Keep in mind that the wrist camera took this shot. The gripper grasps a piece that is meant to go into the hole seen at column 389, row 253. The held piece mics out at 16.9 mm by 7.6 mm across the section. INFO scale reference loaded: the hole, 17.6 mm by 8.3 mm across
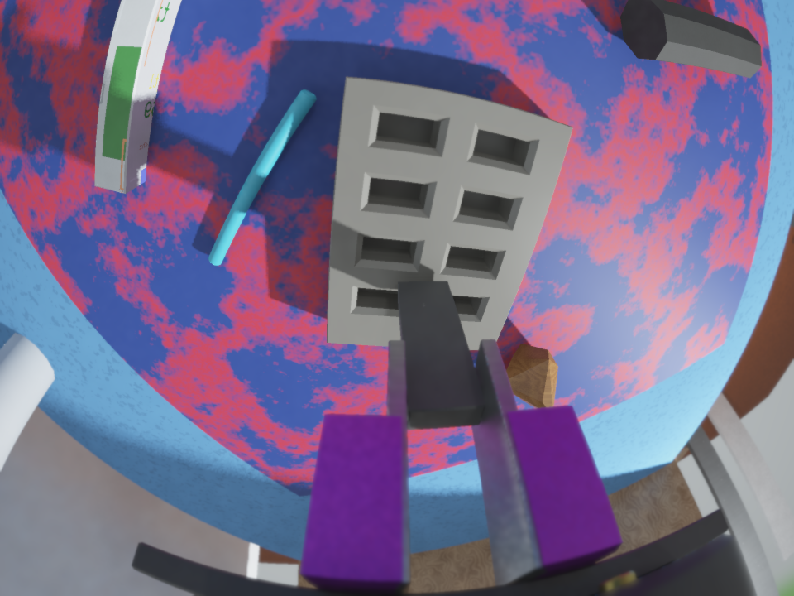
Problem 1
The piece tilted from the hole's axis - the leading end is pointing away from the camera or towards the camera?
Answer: Away

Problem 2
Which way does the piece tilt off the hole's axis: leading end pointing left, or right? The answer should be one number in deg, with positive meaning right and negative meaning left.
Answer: 2

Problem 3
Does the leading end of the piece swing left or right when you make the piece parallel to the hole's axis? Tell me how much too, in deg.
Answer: 2 degrees left

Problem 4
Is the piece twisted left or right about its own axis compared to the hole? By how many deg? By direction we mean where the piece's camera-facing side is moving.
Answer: 8 degrees left

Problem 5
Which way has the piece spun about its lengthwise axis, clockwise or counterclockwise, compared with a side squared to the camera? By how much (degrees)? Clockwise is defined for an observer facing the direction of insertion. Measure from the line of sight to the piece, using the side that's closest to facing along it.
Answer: 12 degrees clockwise

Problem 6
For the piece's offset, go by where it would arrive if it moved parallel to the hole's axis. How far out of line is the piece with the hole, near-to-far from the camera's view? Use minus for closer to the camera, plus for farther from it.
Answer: +15 mm

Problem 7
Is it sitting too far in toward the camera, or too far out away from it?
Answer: Too far out away from it
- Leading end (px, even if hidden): (422, 290)
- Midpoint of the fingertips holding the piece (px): (438, 372)
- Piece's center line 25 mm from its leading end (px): (431, 337)
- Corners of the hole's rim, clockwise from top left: (363, 239), (418, 244), (413, 266), (360, 262)
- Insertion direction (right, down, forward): [-0.08, -0.58, 0.81]
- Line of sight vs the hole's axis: 28 degrees
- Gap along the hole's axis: 2 mm
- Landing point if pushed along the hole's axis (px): (421, 286)
